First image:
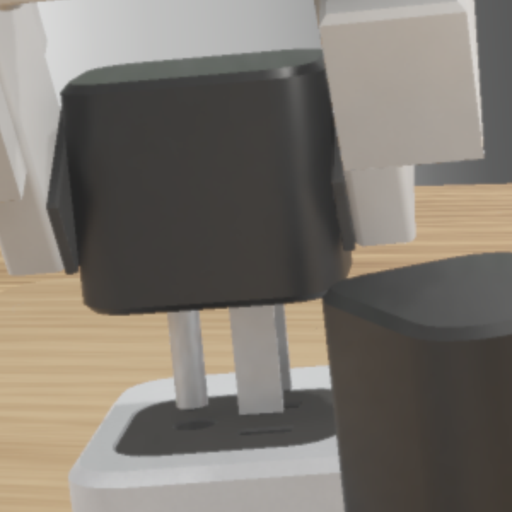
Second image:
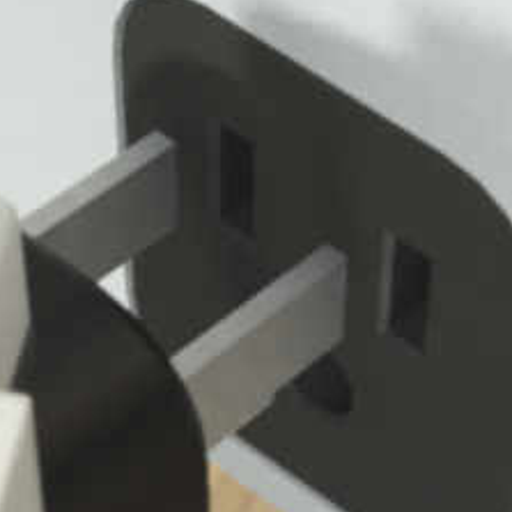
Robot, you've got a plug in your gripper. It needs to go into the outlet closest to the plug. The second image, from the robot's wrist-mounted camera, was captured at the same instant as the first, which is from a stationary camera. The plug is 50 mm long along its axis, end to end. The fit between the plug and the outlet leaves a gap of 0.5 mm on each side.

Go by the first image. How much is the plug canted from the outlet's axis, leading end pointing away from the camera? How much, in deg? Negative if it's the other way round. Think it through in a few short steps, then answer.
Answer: If it were straight, the plug would be seen about 75° from end-on
It's seen about 76° from end-on
Its tail end leans 76 - 75 = 1° away from the camera, so its leading end points toward the camera
Answer: -1
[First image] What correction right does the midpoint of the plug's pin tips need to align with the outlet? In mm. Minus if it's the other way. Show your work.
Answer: Leading end at [232, 405], outlet at [234, 420]
Gap along the axis ≈ 1.5 mm
Pushed straight in, it lands at [233, 414]
Its miss has a component of 0.4 px left
Scale that way ≈ 6.82 px/mm
Offset = 0.4 / 6.82 = 0.1 mm
Answer: 0.1
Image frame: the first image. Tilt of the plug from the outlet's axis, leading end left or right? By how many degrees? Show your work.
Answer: Leading end at [232, 405]
50 mm back along its center line: [198, 68]
If it were straight, that would be at [193, 69]
The difference has a component of 4.3 px right
At about 6.94 px/mm, that's 4.3 / 6.94 = 0.6 mm
Its tail end leans asin(0.6 / 50) = 1° that way, so its leading end points left
Answer: 1° left
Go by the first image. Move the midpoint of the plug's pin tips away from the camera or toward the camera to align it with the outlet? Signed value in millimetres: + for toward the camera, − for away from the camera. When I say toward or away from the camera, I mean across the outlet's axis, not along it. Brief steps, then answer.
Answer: The first image: leading end at [232, 405], outlet at [234, 420]
The second image: leading end at [252, 297], outlet at [314, 306]
Let g be the gap along the axis, d the offset away from the first image's camera, and s the offset to the right in the first image
s ≈ -0.1 mm
In the first image it looks 2.3 mm out along the axis: 0.97 g + 0.26 d = 2.3
In the second image it looks -2.5 mm across the axis (down is positive): -0.76 d - 0.66 s = -2.5
Solving: g = 1.5 mm, d = 3.4 mm
Answer: 3.4
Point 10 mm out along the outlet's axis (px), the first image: [226, 354]
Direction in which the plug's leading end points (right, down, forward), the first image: [0.10, 0.99, 0.13]
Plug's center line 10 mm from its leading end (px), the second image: [127, 389]
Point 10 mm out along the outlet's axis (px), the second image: [191, 401]
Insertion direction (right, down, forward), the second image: [0.64, -0.58, 0.51]
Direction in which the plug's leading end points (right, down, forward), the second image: [0.64, -0.57, 0.52]
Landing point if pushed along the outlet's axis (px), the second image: [270, 284]
